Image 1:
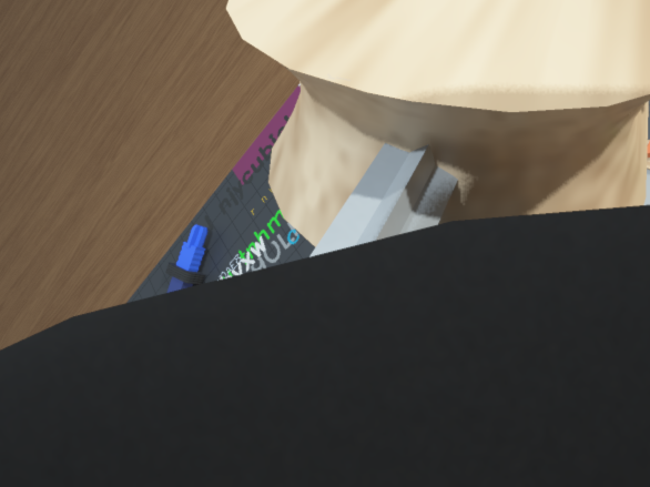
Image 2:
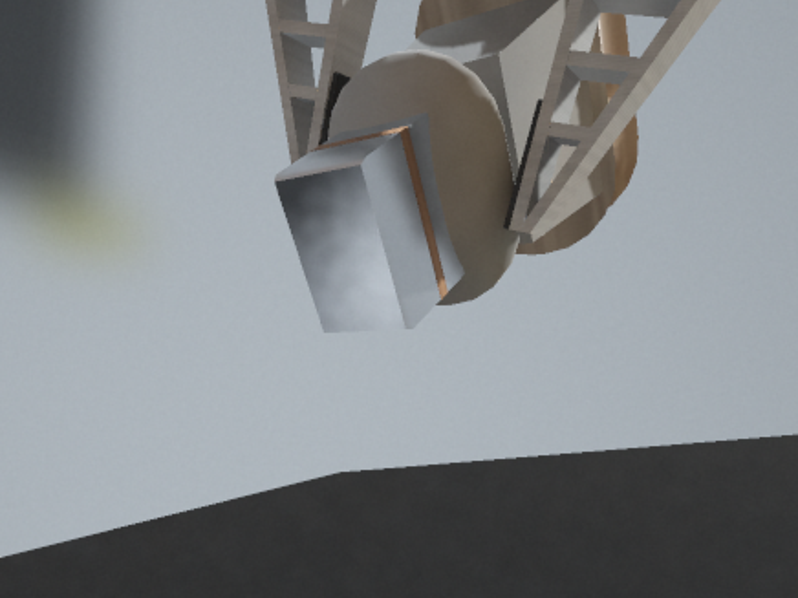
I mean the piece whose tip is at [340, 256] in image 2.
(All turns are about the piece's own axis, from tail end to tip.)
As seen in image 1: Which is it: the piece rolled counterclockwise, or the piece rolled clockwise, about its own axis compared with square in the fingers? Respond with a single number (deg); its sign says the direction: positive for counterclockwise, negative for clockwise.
-19
